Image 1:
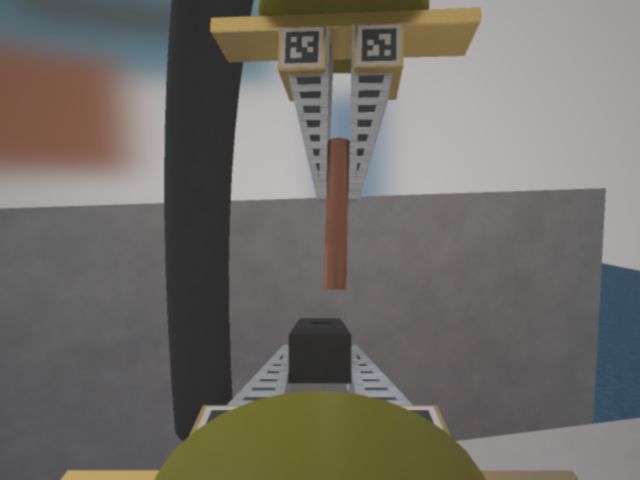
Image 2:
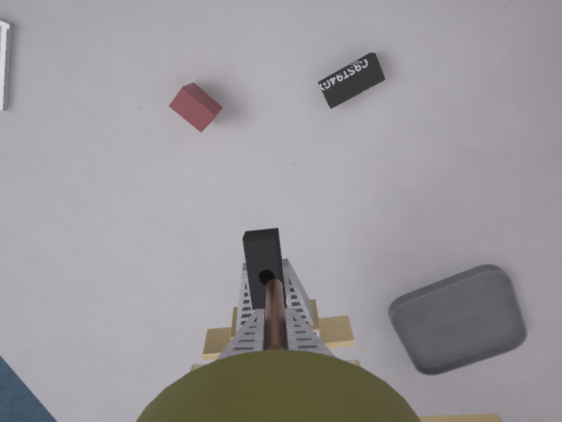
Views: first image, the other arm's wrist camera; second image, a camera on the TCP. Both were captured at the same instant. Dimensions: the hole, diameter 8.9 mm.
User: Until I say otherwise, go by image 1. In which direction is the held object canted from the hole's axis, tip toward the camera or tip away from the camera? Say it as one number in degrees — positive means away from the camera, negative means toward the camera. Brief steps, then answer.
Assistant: Tip at [334, 289]
50 mm back along its center line: [338, 152]
If it were straight, that would be at [334, 152]
The difference has a component of 0.4 px toward the camera
At about 0.93 px/mm, that's 0.4 / 0.93 = 0.4 mm
Its tail end leans asin(0.4 / 50) = 0° that way
Final answer: 0
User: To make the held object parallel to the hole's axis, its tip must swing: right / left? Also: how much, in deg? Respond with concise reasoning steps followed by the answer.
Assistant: Tip at [334, 289]
50 mm back along its center line: [338, 152]
If it were straight, that would be at [334, 152]
The difference has a component of 4.4 px right
At about 2.71 px/mm, that's 4.4 / 2.71 = 1.6 mm
Its tail end leans asin(1.6 / 50) = 2° that way, so its tip points left
Final answer: right, 2°
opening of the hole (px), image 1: [322, 322]
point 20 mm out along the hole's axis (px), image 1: [322, 265]
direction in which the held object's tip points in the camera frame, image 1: [-0.03, 0.99, -0.11]
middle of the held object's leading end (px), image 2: [274, 286]
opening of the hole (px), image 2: [266, 277]
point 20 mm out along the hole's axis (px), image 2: [264, 294]
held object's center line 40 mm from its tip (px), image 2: [275, 331]
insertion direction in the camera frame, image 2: [0.01, -0.21, 0.98]
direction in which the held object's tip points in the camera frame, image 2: [-0.03, -0.22, 0.98]
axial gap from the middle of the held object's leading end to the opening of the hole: 11.8 mm
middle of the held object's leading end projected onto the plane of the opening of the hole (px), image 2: [274, 277]
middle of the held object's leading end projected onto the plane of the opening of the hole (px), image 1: [335, 323]
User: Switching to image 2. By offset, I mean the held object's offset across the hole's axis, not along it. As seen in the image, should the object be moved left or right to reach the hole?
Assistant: Left
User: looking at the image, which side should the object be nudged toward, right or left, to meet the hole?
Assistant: left
